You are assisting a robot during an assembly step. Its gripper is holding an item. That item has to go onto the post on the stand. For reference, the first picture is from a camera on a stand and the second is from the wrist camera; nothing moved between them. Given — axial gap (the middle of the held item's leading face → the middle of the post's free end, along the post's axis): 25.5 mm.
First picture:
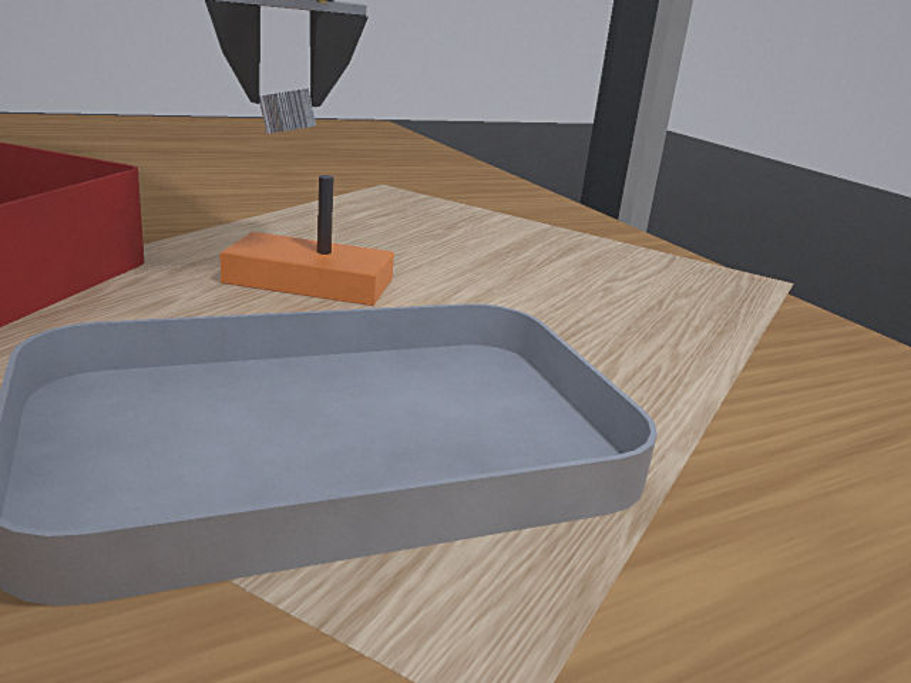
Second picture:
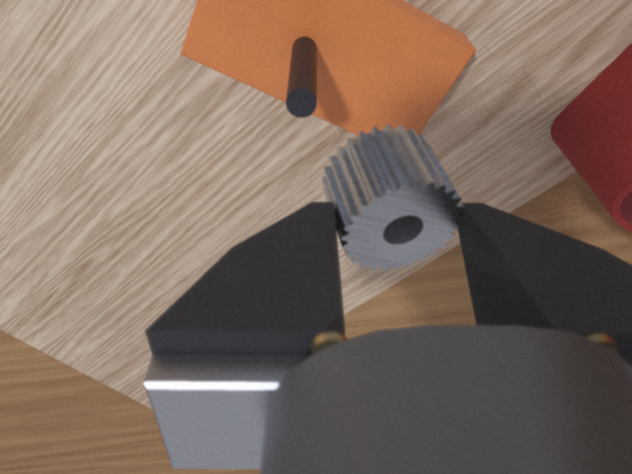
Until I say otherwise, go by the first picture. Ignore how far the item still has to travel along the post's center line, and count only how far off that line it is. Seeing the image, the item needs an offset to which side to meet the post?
The right

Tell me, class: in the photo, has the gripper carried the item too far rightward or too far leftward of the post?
It has carried it too far leftward.

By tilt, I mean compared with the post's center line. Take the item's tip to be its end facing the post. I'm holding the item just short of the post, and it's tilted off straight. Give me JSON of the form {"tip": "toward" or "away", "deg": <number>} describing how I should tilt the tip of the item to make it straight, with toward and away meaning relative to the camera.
{"tip": "away", "deg": 8}

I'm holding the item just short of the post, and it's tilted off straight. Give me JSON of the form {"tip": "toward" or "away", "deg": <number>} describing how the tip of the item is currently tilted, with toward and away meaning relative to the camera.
{"tip": "toward", "deg": 8}

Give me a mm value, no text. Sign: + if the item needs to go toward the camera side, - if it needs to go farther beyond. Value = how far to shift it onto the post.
4.8

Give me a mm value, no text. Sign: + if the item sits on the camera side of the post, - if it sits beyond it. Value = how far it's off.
-4.8
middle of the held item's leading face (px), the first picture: (291, 129)
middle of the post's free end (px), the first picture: (326, 176)
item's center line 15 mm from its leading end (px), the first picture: (285, 102)
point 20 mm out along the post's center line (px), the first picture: (327, 142)
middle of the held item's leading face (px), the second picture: (377, 172)
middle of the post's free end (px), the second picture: (301, 103)
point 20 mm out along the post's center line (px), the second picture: (299, 135)
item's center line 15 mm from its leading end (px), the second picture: (395, 212)
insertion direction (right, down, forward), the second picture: [0.01, -0.62, 0.79]
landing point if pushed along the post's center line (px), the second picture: (369, 127)
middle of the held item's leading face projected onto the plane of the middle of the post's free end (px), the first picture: (290, 172)

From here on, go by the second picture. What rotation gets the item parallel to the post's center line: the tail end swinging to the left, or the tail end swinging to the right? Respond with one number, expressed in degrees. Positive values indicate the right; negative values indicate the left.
-11

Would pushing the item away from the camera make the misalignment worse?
Yes

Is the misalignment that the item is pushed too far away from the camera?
Yes
